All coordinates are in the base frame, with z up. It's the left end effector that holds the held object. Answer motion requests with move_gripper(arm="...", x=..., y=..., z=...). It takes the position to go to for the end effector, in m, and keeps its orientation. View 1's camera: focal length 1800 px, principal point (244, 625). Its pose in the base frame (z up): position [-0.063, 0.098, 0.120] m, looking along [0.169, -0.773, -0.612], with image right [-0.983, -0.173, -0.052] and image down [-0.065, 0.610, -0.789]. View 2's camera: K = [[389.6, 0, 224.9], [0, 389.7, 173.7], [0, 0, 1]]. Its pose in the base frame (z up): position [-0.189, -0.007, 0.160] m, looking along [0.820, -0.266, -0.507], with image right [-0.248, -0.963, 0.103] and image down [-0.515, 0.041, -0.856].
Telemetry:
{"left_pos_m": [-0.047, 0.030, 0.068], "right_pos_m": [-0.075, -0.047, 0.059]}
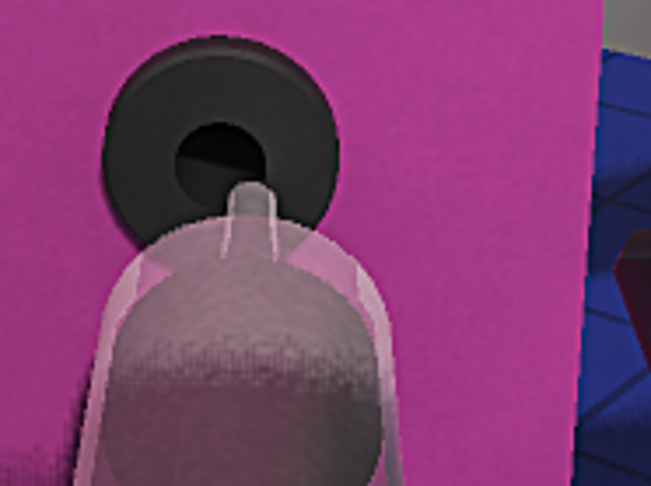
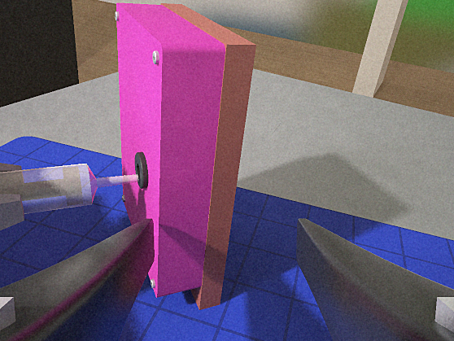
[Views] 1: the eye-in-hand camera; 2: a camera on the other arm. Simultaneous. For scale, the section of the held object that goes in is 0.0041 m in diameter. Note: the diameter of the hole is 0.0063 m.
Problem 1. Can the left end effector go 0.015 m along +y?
move_gripper(arm="left", x=-0.047, y=0.045, z=0.068)
